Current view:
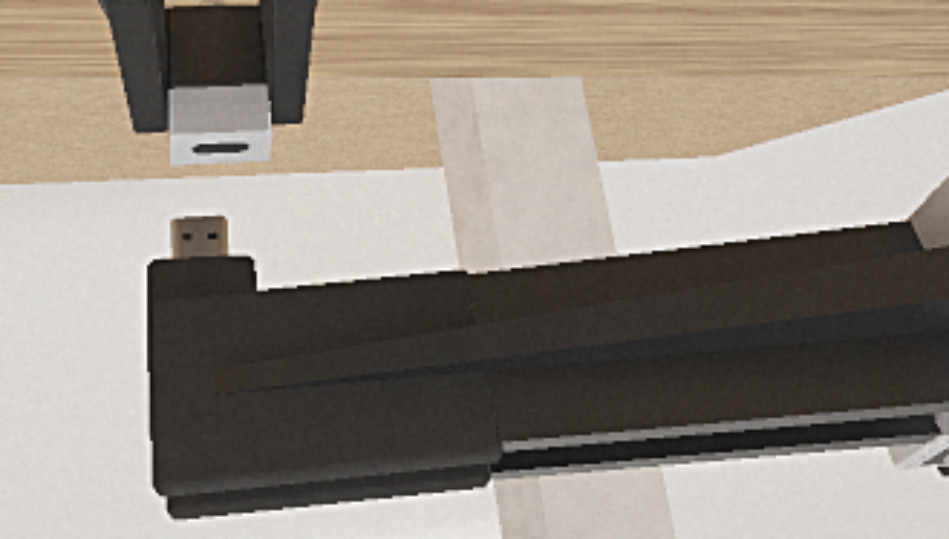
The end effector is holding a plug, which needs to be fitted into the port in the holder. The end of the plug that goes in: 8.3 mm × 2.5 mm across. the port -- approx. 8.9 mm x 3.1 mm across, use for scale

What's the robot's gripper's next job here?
Move the plug 3.8 mm to the right. Then slide it straight in.
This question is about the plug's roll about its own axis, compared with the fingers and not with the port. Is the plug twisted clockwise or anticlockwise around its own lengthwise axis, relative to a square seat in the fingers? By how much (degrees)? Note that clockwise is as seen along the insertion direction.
clockwise, 7°
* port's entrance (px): [220, 148]
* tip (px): [198, 219]
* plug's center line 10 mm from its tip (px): [201, 285]
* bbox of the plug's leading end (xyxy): [170, 214, 226, 223]
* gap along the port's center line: 11.2 mm
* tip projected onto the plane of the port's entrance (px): [195, 151]
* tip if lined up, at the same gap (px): [224, 216]
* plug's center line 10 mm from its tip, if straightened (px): [201, 285]
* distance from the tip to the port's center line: 3.8 mm
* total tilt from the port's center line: 0°
